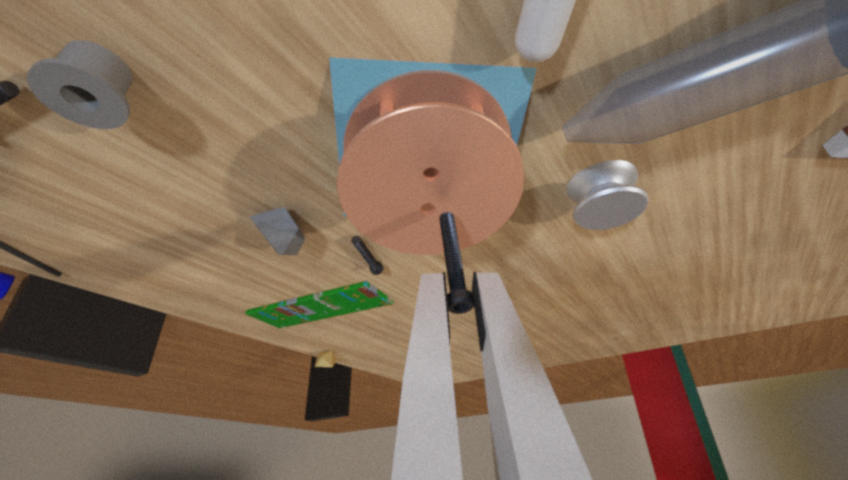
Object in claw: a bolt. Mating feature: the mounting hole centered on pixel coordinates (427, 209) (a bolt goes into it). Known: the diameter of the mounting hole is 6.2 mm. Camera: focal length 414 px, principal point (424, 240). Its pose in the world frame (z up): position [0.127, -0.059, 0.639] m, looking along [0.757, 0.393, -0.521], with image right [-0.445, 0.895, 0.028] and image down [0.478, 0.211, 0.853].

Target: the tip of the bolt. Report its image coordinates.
(446, 216)
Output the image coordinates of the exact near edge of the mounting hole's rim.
(426, 203)
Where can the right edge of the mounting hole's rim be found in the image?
(435, 208)
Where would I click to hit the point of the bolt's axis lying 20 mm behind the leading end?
(452, 257)
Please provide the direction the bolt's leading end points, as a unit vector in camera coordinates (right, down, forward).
[-0.08, -0.76, 0.65]
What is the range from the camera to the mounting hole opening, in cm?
16.5 cm
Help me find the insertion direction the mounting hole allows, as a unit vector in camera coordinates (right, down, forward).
[-0.05, -0.71, 0.71]
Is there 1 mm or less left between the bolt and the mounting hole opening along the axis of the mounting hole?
no
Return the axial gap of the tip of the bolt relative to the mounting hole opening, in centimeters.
0.71
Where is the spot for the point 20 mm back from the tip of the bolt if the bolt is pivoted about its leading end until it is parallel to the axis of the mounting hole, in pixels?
(451, 255)
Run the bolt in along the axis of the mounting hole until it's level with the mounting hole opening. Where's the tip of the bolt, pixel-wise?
(445, 204)
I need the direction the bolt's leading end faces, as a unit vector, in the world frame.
[0.17, 0.03, -0.99]
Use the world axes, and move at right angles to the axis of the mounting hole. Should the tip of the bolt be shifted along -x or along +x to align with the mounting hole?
+x
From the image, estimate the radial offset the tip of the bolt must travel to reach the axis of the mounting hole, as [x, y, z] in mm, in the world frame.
[4.7, -5.3, 0.6]
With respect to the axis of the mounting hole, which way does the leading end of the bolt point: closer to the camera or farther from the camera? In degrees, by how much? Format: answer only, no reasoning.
4° closer
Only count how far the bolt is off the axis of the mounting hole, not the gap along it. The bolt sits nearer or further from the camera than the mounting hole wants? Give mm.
Nearer, 1.3 mm.
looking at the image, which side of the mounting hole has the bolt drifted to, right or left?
right
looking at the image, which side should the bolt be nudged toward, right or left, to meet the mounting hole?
left
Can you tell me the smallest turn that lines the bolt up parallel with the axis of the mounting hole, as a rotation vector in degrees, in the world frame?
[4, -3, 1]
